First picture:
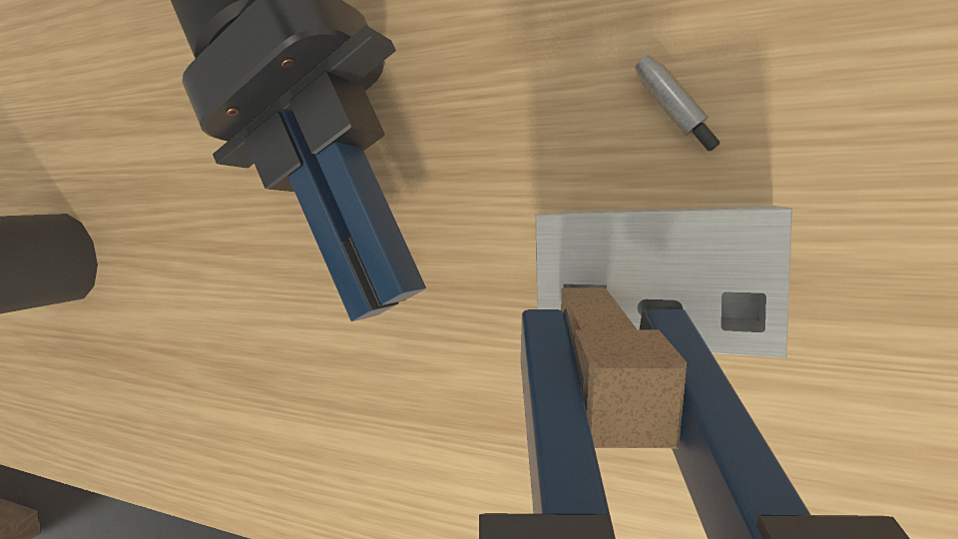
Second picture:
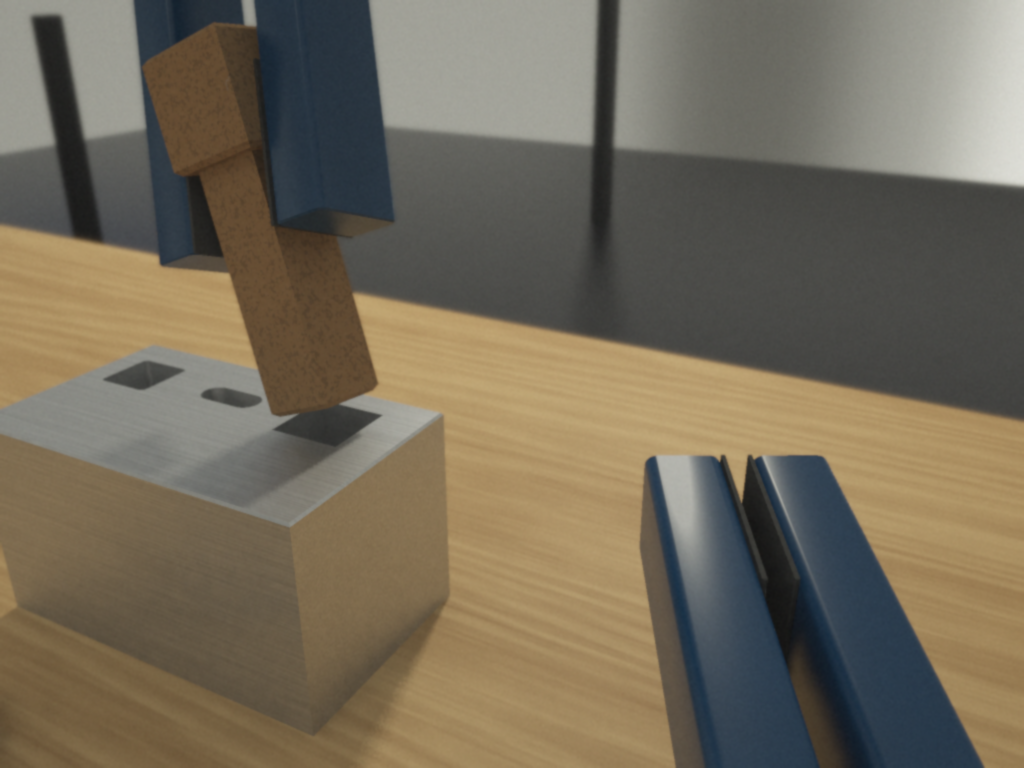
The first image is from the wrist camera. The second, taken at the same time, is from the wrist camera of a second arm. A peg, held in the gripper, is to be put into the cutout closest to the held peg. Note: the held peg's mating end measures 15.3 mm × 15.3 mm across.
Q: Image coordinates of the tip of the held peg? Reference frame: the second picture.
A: (327, 403)

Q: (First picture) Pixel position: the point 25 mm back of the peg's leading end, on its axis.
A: (596, 333)

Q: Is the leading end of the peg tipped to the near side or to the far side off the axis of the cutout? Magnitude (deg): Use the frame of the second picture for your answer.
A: 19° to the near side

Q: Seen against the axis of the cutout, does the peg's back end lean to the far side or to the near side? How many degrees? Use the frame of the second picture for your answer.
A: 19° to the far side

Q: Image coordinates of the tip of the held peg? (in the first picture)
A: (582, 307)

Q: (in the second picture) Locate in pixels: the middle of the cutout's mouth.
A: (328, 422)

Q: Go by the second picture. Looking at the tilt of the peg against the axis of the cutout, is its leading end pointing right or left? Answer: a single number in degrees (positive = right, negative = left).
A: 11

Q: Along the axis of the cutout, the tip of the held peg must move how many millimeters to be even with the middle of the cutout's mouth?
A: 4.2 mm

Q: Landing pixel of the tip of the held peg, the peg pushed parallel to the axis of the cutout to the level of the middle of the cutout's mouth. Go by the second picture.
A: (328, 422)

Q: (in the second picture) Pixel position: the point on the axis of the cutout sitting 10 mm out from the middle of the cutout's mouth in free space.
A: (324, 376)

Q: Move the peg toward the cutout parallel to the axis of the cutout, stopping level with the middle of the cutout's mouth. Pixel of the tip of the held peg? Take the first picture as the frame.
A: (584, 305)

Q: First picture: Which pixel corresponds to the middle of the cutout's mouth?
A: (584, 305)

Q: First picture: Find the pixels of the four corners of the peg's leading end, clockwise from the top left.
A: (564, 290), (602, 289), (600, 325), (562, 325)

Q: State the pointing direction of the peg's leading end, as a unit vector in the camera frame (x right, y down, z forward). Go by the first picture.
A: [0.02, -0.25, 0.97]
